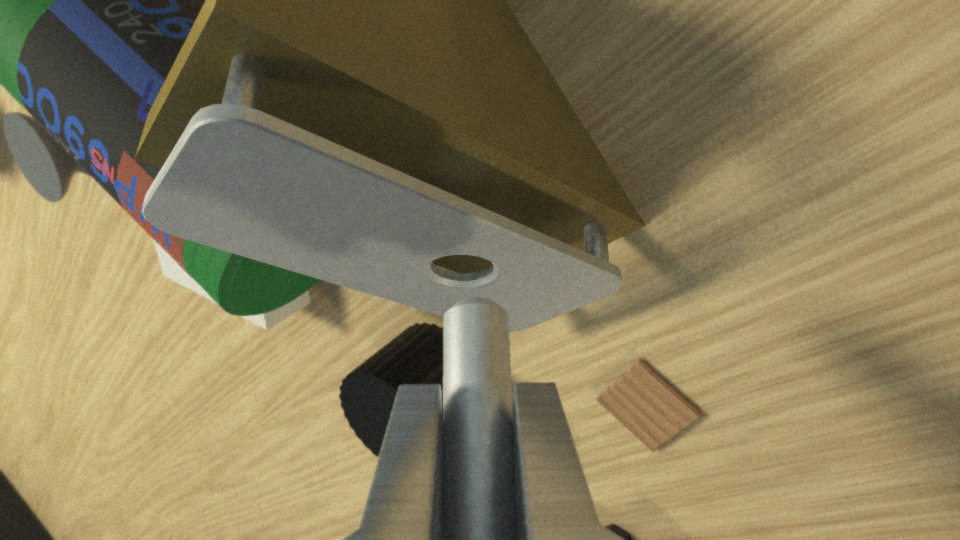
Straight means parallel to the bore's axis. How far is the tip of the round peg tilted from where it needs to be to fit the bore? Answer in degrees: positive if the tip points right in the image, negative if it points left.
-1.6°
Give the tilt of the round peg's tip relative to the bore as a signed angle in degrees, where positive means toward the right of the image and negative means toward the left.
-1.6°
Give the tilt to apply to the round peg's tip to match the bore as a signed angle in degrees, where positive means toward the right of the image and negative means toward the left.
+1.6°
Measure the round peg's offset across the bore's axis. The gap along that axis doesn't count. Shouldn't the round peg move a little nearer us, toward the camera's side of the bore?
No
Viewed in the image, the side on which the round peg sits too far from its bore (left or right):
Right
